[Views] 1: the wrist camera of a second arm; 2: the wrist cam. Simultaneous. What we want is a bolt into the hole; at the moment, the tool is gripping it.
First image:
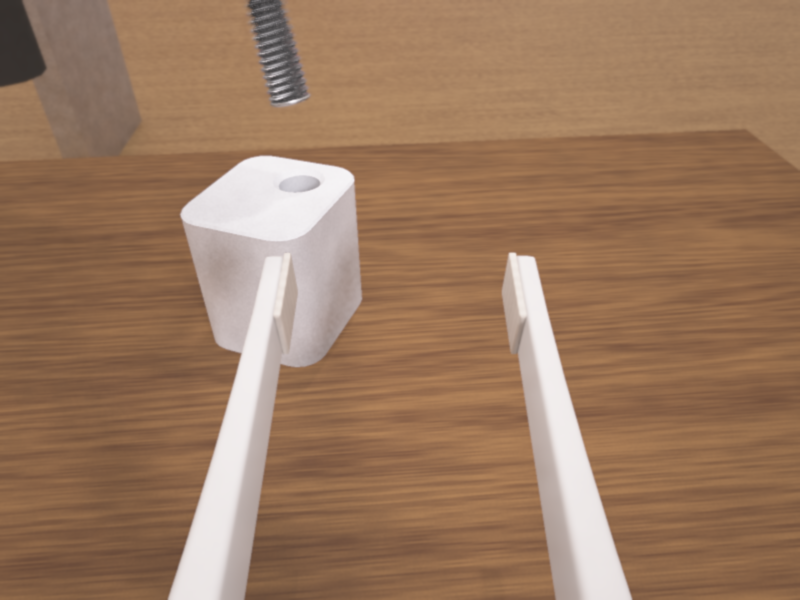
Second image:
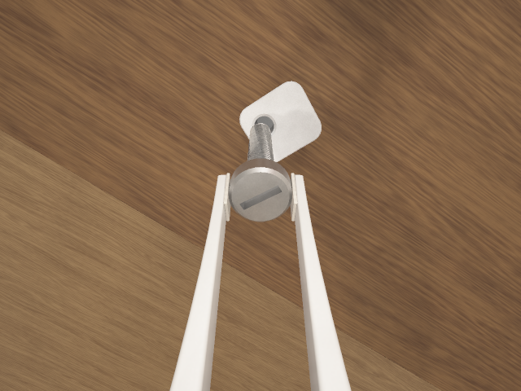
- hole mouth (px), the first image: (299, 180)
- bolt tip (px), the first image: (290, 101)
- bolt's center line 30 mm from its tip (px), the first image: (267, 14)
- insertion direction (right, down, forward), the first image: [0.01, 0.78, 0.62]
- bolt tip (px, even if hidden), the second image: (260, 133)
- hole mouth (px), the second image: (263, 126)
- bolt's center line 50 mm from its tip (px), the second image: (260, 161)
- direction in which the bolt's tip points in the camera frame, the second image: [0.00, -0.52, 0.85]
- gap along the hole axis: 3.15 cm
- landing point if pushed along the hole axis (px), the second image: (262, 128)
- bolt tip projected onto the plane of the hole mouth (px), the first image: (300, 177)
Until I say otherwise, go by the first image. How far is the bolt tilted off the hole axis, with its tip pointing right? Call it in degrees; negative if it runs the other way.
8
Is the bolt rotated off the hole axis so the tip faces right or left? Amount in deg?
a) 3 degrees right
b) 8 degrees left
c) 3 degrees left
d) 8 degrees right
d
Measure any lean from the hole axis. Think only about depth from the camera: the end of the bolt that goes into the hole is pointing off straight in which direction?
Toward the camera
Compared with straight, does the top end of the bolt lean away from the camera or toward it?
away
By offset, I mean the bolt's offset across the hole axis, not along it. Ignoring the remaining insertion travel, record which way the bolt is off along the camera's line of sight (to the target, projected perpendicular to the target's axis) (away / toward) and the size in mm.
Away, 2.3 mm
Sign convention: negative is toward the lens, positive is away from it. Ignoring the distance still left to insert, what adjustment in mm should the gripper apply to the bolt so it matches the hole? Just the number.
-2.3
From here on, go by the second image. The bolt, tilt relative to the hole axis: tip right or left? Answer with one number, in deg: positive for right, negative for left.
-2
